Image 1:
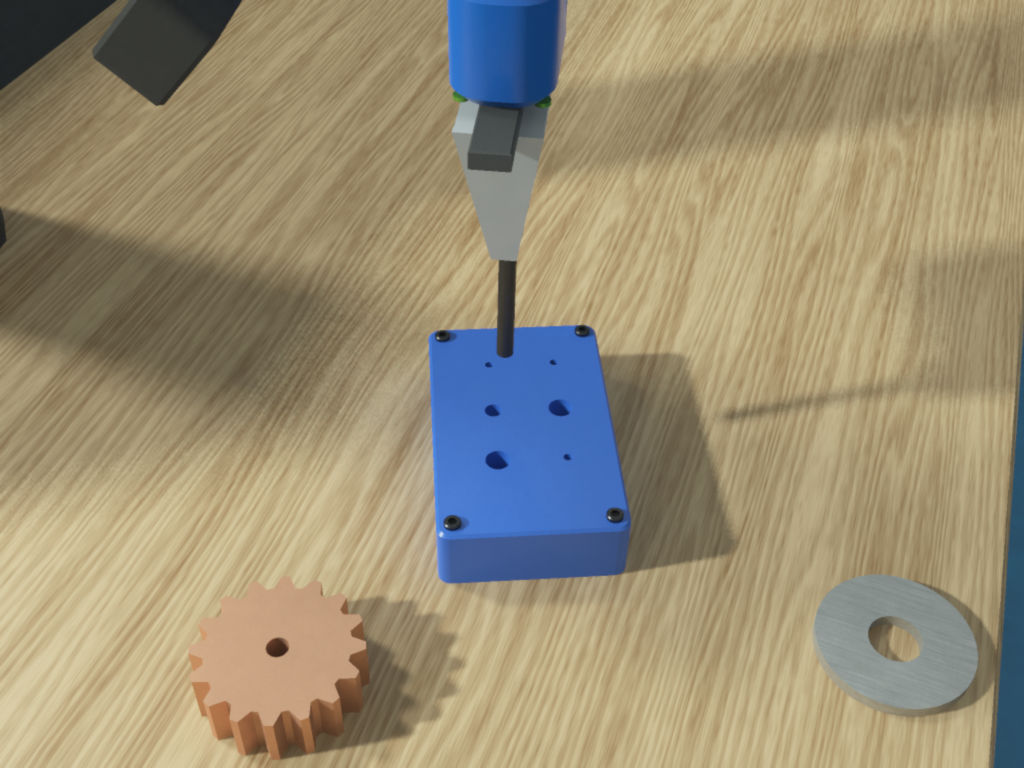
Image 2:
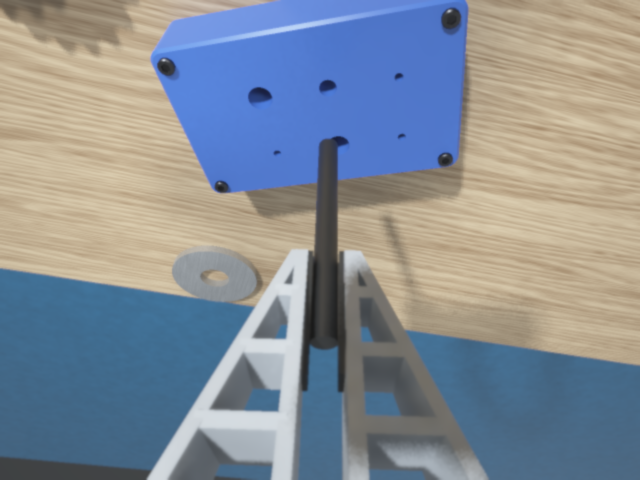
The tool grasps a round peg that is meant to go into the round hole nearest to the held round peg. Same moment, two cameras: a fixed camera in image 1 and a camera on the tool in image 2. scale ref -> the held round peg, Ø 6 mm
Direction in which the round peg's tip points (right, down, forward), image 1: [-0.03, 0.73, 0.69]

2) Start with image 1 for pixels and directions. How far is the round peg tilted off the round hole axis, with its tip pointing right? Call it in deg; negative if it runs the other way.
-1
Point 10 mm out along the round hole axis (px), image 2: [327, 103]
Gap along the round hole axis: 28.6 mm
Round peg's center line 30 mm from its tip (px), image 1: [506, 285]
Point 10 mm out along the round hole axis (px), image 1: [493, 390]
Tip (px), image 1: [504, 352]
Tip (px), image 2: [328, 146]

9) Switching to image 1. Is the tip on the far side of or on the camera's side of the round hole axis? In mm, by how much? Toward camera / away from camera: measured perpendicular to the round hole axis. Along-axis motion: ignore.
Far side, 0.2 mm
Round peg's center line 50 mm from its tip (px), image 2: [325, 273]
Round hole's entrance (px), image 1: [493, 410]
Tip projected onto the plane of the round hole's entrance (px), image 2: [329, 98]
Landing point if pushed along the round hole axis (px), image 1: [503, 410]

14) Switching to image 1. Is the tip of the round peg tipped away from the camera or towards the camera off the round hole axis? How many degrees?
0°
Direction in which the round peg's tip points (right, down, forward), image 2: [0.03, -0.75, 0.66]
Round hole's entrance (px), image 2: [327, 88]

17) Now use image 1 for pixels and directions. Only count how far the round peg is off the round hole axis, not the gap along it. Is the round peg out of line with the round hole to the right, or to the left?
right

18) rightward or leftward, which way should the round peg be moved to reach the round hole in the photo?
leftward
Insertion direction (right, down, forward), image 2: [0.03, -0.75, 0.67]
